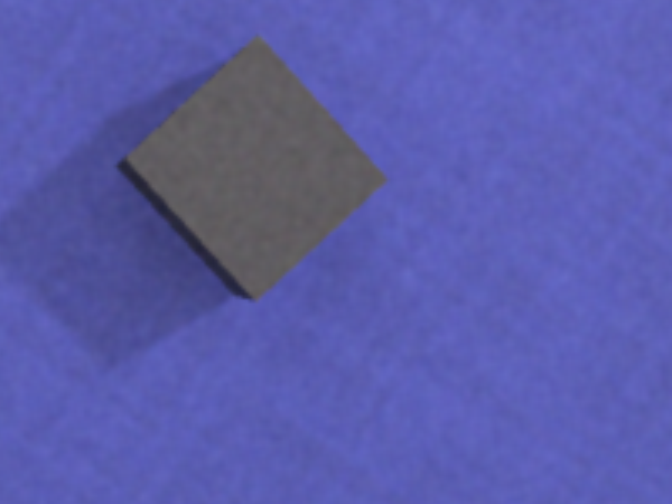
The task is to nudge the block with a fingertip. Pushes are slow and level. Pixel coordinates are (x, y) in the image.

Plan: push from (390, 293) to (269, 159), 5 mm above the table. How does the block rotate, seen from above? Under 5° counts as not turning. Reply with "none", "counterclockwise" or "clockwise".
counterclockwise
